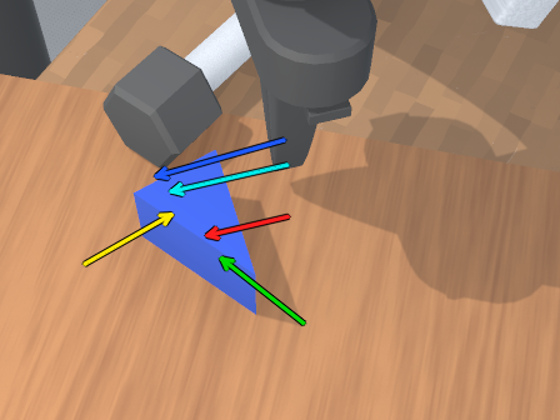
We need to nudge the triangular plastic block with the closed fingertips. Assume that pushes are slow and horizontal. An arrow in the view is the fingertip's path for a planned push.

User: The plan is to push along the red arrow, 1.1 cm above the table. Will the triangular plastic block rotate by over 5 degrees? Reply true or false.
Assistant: false
